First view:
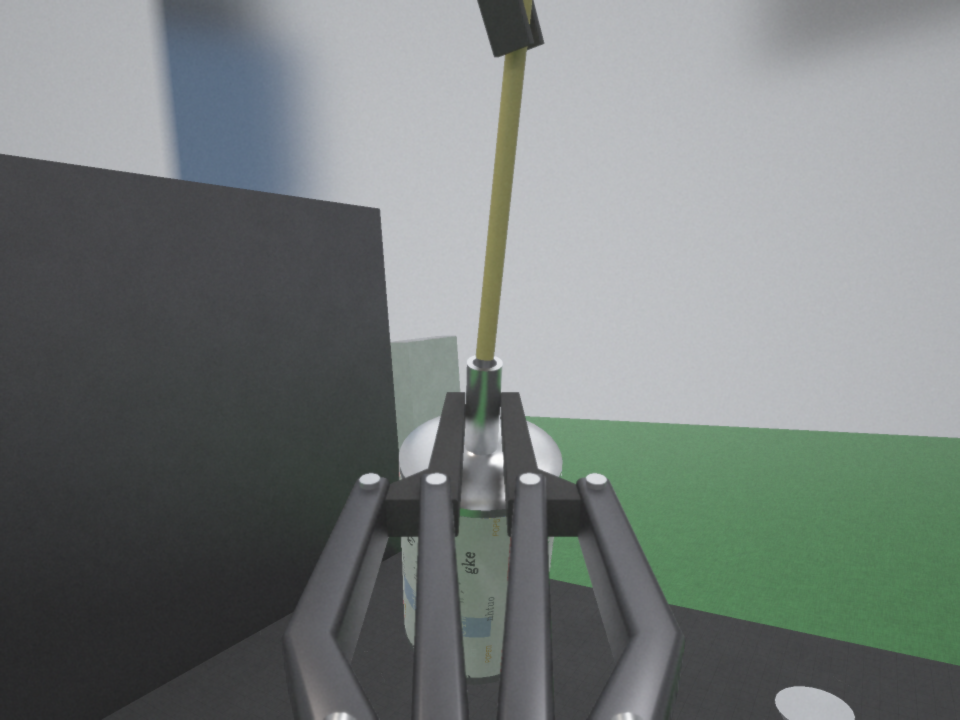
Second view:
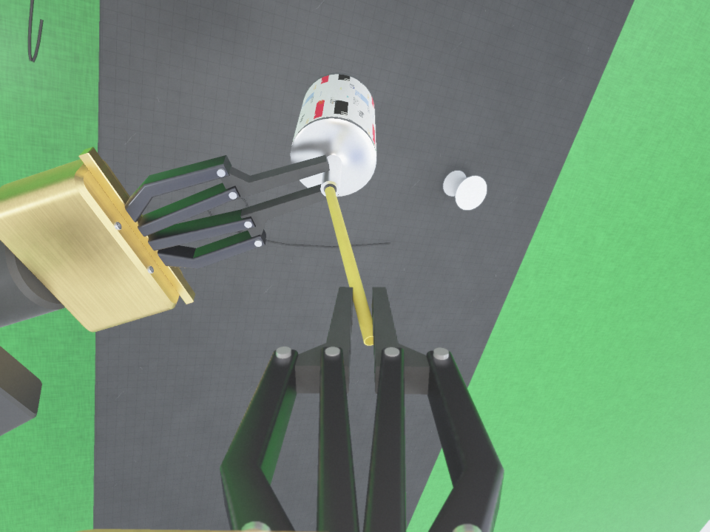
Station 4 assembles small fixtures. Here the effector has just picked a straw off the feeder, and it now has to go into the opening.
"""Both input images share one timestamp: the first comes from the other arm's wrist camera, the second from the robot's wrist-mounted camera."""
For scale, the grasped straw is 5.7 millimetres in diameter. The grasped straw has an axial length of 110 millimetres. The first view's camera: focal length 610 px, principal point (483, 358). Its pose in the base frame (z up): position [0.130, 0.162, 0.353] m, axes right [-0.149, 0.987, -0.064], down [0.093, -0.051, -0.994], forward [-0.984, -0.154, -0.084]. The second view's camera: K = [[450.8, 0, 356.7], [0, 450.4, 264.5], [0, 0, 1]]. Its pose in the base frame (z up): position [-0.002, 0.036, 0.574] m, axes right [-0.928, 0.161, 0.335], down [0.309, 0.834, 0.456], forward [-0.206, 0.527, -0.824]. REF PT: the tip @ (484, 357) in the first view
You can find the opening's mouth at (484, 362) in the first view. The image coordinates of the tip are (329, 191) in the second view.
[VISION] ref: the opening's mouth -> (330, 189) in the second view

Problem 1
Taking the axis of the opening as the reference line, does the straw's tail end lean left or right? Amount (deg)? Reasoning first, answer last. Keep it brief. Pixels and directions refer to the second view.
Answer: Tip at (329, 191)
50 mm back along its center line: (344, 245)
If it were straight, that would be at (323, 246)
The difference has a component of 20.8 px right
At about 2.05 px/mm, that's 20.8 / 2.05 = 10.1 mm
Its tail end leans asin(10.1 / 50) = 12° that way, so its tip points left
Answer: 12° right
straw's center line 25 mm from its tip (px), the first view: (493, 276)
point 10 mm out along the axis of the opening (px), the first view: (486, 333)
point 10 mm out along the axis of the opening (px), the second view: (329, 198)
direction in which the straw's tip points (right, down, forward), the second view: [-0.19, -0.65, 0.73]
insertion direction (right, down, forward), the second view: [0.01, -0.66, 0.75]
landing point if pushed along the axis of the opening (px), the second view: (329, 189)
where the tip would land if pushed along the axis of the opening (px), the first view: (484, 362)

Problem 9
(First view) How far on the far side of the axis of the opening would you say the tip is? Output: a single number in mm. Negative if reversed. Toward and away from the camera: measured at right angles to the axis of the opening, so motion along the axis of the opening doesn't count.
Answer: -0.2

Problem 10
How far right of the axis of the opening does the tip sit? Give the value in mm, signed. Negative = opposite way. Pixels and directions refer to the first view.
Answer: -0.1
